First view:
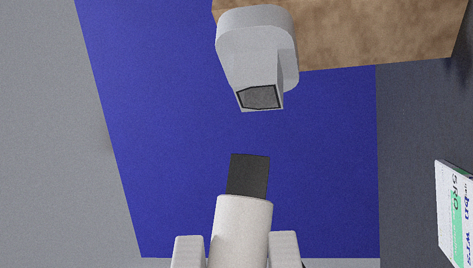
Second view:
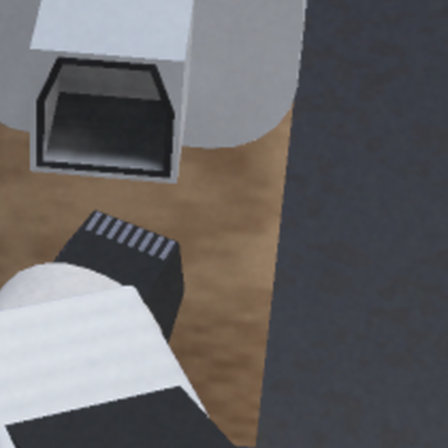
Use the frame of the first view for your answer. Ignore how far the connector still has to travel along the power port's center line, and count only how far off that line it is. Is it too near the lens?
Yes
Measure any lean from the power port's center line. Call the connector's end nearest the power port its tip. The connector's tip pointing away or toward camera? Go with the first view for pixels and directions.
toward
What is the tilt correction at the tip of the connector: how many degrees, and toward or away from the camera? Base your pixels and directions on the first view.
15° away from the camera
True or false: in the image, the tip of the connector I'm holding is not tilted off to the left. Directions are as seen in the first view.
True
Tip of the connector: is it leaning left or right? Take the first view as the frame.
Right.
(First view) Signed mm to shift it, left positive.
-1.7 mm
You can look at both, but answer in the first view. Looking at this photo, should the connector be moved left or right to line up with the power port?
It should be moved right.
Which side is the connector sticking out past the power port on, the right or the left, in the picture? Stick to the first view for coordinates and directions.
left
